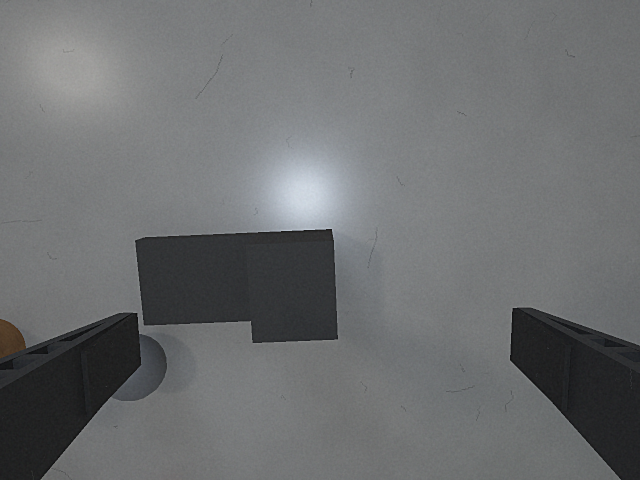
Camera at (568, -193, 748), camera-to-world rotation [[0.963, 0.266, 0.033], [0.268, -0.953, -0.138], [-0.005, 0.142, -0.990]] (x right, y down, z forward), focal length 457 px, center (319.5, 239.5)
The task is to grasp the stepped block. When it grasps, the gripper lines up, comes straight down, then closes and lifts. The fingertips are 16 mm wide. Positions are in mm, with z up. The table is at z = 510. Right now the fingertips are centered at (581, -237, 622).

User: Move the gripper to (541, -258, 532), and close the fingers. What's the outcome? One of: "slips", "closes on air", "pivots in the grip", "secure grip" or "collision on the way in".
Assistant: secure grip

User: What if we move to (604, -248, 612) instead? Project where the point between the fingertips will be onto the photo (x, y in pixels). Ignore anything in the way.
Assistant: (386, 378)

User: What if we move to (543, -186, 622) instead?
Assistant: (240, 125)

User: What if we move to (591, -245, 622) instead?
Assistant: (352, 371)

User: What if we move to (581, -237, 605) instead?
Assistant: (324, 318)

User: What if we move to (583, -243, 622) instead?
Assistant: (326, 357)

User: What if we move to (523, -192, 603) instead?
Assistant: (184, 133)

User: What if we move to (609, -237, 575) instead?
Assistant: (395, 313)

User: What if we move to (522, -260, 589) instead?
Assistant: (151, 323)
